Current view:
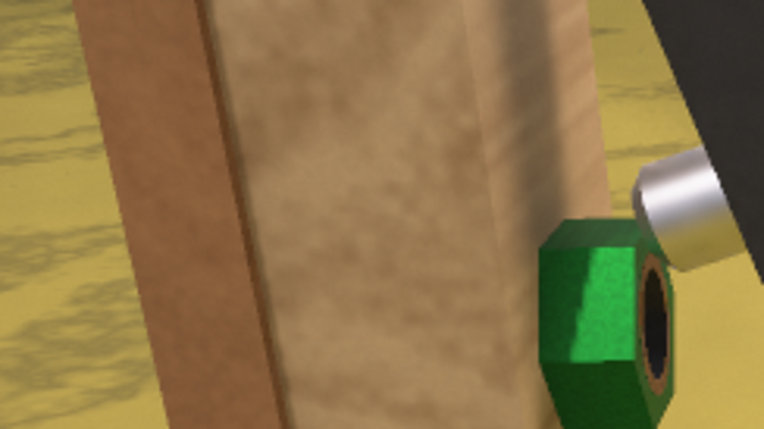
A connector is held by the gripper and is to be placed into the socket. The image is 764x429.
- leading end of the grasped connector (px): (648, 224)
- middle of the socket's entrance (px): (654, 323)
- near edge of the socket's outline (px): (643, 325)
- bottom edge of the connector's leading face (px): (662, 261)
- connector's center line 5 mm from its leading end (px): (711, 203)
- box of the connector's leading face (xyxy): [631, 187, 665, 261]
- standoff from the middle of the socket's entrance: 1.0 mm
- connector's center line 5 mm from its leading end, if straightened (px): (716, 223)
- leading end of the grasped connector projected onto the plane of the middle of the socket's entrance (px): (635, 224)
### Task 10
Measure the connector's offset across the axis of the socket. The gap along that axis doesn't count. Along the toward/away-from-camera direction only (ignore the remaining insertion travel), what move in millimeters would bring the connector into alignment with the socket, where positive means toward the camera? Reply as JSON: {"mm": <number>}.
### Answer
{"mm": -5.1}
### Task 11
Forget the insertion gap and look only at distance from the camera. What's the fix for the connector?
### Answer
Move it away from the camera.
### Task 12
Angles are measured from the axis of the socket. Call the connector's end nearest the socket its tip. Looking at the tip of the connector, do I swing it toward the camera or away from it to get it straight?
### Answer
Toward
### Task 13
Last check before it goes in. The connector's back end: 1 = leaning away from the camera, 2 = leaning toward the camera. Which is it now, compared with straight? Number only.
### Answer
2
